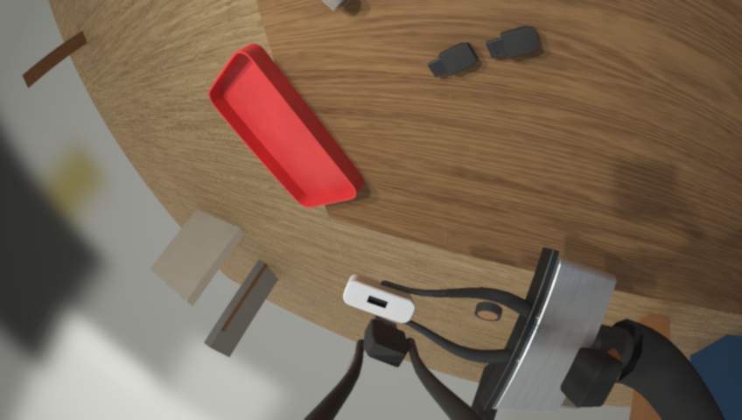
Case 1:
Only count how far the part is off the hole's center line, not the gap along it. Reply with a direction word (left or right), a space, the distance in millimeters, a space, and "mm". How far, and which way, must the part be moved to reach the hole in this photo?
left 3 mm
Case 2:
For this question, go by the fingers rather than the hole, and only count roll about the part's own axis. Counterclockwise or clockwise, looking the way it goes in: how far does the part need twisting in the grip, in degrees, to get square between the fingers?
counterclockwise, 28 degrees
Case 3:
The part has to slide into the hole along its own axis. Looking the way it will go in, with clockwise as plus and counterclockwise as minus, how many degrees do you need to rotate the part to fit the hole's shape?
-5°
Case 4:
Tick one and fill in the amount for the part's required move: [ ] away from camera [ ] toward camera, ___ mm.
Toward camera, 2 mm
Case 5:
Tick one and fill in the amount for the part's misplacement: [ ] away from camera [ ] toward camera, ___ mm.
Away from camera, 2 mm
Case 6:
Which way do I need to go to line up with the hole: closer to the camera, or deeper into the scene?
Closer to the camera.
